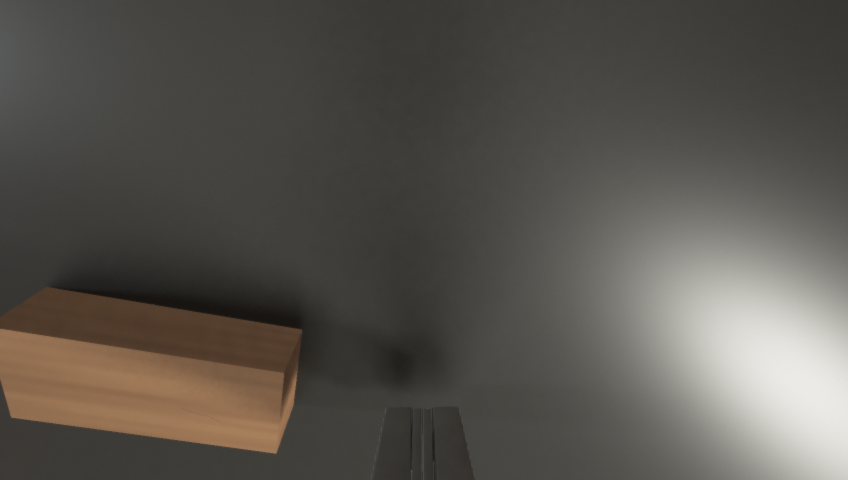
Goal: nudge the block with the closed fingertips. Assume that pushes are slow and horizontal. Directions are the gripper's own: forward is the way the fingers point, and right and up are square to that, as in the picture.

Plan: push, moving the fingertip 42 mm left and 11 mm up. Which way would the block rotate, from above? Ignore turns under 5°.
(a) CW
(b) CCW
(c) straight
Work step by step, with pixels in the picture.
The push goes from (422, 424) to (253, 394).
In the picture, it goes mostly left.
The center of mass is at (163, 371). Projected to the push's height, it's at (158, 377).
The push's line passes through the center of mass.
Pushing left, through the center of mass, slides it with almost no turn.
Answer: c
